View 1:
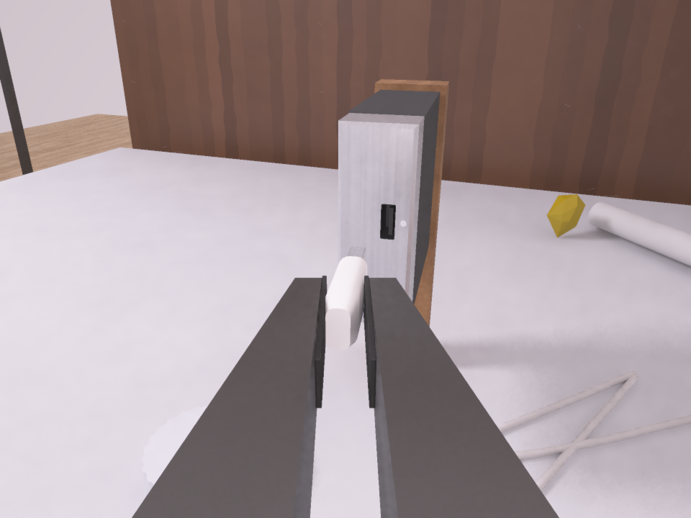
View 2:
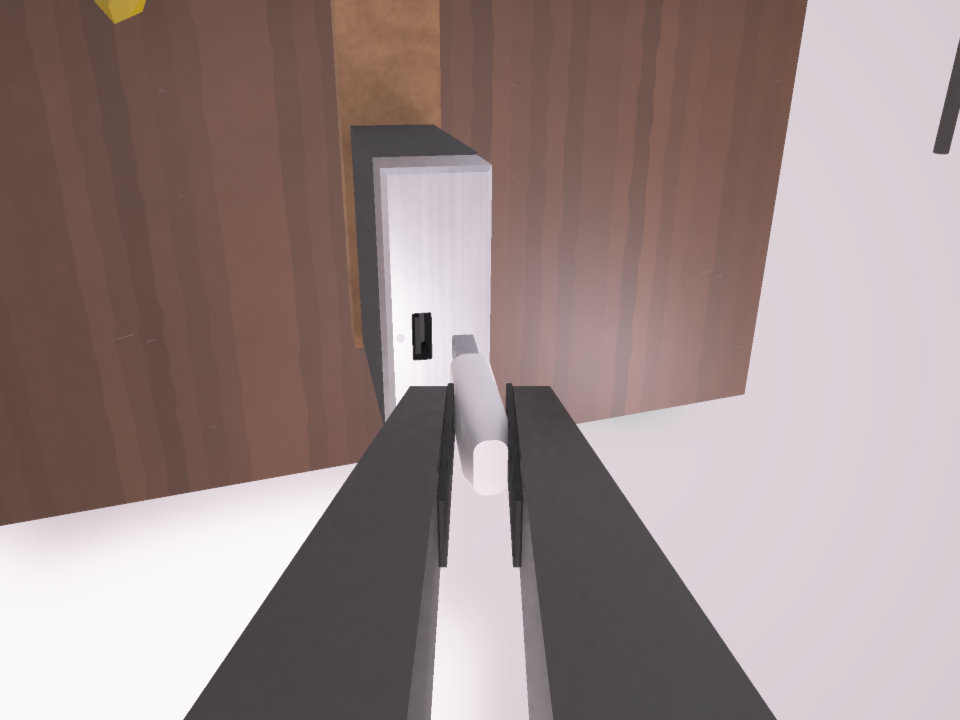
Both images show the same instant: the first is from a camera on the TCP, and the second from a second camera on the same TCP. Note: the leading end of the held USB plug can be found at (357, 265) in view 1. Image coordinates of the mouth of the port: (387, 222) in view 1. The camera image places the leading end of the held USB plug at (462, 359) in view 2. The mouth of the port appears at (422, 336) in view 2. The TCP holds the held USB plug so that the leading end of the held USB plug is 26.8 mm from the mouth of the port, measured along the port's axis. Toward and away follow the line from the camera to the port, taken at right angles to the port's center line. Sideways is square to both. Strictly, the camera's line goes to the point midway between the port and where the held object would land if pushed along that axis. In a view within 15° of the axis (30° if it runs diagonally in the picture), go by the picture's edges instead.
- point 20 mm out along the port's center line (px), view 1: (377, 243)
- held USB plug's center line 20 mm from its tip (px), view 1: (349, 293)
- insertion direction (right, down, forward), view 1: [0.23, -0.39, 0.89]
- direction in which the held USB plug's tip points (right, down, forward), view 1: [0.13, -0.35, 0.93]
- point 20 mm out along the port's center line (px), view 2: (436, 369)
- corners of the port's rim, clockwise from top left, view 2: (411, 313), (431, 312), (432, 359), (412, 360)
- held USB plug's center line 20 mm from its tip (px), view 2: (474, 406)
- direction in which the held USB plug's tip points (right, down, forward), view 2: [-0.13, -0.44, 0.89]
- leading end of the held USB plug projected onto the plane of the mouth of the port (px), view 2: (439, 317)
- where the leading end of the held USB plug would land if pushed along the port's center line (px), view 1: (374, 233)
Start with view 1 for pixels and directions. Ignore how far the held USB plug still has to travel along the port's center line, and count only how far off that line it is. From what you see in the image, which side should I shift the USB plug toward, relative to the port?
The right
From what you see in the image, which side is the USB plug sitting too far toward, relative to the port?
The left
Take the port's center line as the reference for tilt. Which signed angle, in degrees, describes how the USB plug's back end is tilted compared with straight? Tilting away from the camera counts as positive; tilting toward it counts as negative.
-5°
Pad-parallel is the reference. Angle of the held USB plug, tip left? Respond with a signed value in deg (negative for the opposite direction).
-8
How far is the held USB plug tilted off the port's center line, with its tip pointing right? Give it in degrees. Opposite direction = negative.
-4
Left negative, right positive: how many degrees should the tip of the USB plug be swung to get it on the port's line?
4°
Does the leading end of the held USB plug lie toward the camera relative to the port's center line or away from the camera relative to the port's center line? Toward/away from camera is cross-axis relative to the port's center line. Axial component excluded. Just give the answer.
away
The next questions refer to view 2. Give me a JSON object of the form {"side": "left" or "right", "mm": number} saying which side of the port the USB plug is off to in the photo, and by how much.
{"side": "right", "mm": 6.0}
